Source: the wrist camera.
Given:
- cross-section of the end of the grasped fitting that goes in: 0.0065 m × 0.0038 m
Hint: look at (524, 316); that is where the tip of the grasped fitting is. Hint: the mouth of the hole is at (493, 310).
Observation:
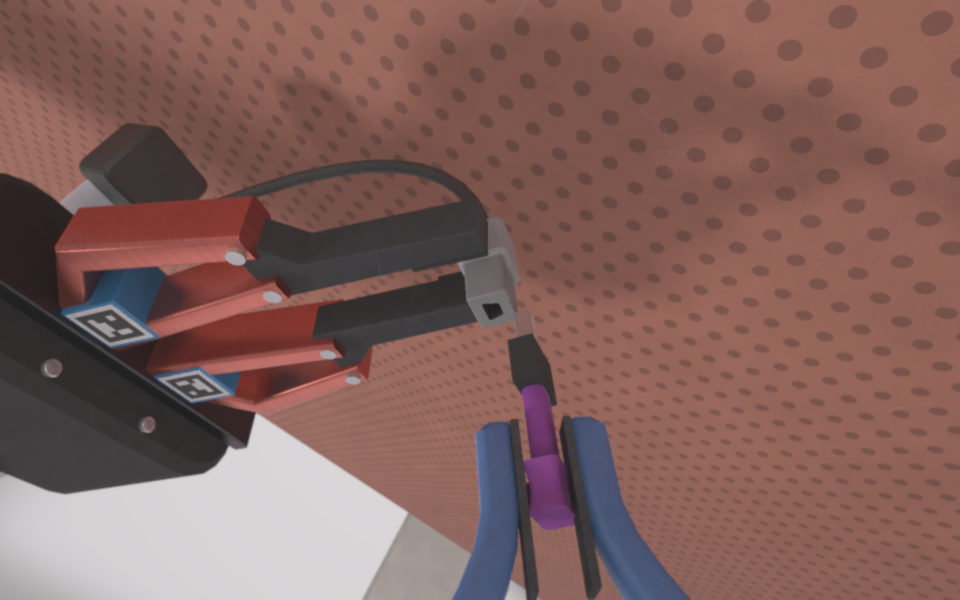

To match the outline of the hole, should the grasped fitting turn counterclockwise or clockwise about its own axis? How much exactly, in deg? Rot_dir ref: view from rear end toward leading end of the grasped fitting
Clockwise, 2.9 deg
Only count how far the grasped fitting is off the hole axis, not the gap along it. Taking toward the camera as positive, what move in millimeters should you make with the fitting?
3.7 mm
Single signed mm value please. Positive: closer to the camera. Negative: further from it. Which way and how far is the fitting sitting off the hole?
-3.7
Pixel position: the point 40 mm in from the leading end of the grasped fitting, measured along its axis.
(548, 476)
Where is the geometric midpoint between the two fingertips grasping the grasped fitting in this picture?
(538, 424)
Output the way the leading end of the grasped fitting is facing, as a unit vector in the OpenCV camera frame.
[-0.08, -0.78, 0.62]
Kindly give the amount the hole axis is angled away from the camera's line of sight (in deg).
51.6 deg
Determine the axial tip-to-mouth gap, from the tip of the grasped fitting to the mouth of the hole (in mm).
0.2 mm
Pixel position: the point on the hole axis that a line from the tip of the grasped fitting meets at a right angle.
(493, 311)
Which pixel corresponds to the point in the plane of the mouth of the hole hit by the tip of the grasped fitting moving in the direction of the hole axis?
(523, 316)
